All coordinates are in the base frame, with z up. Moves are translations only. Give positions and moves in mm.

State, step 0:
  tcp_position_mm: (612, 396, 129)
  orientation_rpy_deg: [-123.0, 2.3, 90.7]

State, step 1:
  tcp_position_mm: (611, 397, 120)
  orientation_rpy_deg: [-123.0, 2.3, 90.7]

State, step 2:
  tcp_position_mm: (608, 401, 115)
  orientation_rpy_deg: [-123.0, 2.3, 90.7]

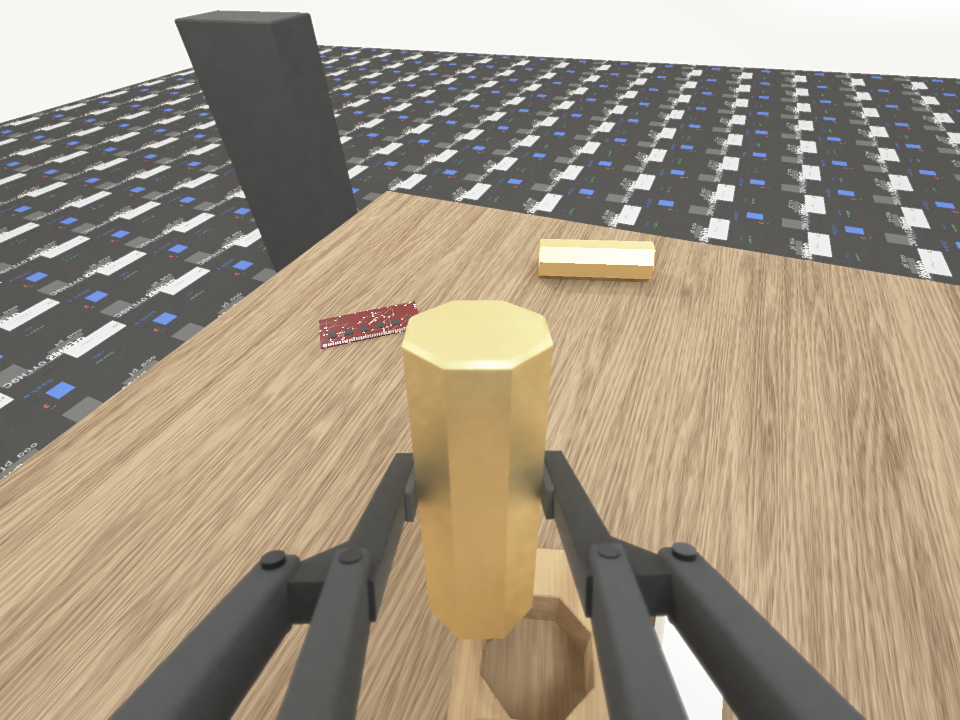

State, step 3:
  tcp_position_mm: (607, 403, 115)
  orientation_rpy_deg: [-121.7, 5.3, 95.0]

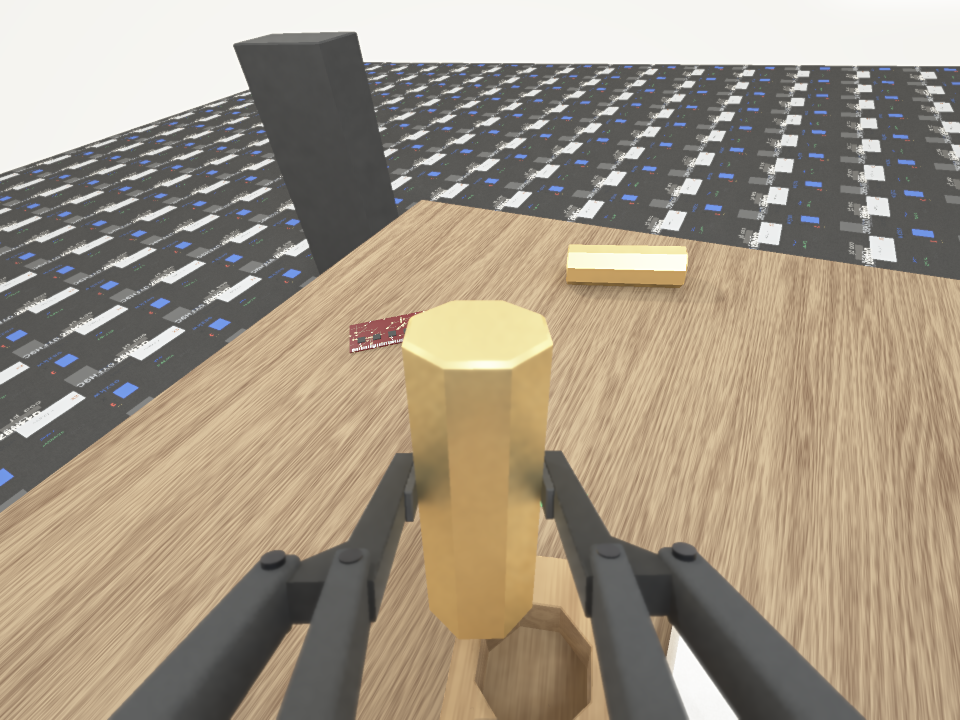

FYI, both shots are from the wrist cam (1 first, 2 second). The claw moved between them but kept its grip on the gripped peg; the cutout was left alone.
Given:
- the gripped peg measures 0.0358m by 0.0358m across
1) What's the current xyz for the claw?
(607, 403, 115)

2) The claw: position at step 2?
(608, 401, 115)
